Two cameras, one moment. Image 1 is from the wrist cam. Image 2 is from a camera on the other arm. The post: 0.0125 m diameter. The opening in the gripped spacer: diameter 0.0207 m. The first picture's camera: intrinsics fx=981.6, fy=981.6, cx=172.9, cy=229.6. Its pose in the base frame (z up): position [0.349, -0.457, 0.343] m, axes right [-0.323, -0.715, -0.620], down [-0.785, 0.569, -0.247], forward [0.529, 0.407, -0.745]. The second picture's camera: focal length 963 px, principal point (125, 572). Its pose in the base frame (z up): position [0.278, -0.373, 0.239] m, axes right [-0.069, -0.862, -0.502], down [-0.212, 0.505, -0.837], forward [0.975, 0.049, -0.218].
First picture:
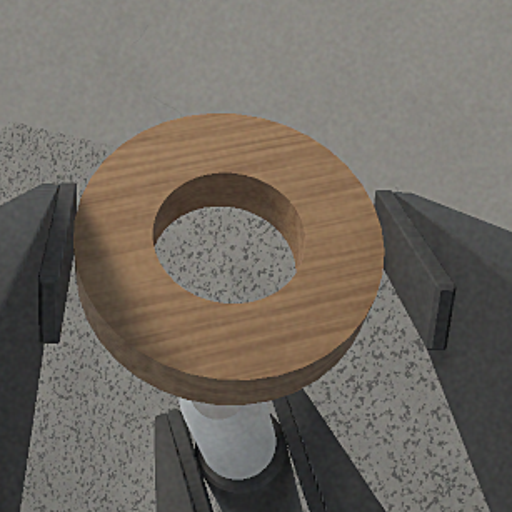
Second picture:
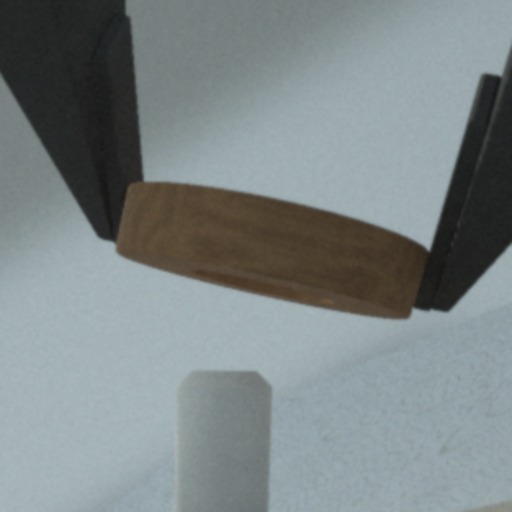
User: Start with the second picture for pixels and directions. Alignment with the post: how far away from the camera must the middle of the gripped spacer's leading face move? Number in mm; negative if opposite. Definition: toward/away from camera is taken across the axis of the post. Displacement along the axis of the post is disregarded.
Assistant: -14

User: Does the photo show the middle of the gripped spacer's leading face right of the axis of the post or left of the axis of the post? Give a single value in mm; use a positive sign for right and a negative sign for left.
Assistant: 5

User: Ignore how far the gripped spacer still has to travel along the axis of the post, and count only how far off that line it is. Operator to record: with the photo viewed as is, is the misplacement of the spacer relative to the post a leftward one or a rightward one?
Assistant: Rightward

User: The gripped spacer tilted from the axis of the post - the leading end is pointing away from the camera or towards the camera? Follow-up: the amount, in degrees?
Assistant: 1° away

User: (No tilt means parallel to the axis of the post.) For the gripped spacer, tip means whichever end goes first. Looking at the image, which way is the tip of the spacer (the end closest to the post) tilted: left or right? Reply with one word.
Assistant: left

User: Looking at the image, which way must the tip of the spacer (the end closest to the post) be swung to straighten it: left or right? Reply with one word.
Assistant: right
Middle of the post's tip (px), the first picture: (219, 391)
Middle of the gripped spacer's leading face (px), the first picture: (223, 267)
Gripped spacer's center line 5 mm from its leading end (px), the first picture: (226, 249)
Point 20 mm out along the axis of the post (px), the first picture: (197, 335)
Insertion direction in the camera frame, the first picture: [0.18, 0.50, 0.85]
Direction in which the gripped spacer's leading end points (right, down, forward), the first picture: [-0.04, 0.53, 0.85]
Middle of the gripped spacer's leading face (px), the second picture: (260, 286)
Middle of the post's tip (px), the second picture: (224, 370)
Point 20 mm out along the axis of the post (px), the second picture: (227, 207)
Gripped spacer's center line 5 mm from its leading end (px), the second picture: (269, 250)
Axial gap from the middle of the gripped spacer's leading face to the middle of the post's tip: 11 mm
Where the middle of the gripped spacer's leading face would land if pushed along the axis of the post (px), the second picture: (258, 370)
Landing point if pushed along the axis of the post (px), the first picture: (233, 302)

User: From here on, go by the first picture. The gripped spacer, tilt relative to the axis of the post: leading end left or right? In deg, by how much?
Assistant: 13° left

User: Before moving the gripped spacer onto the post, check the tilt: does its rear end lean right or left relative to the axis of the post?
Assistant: Right
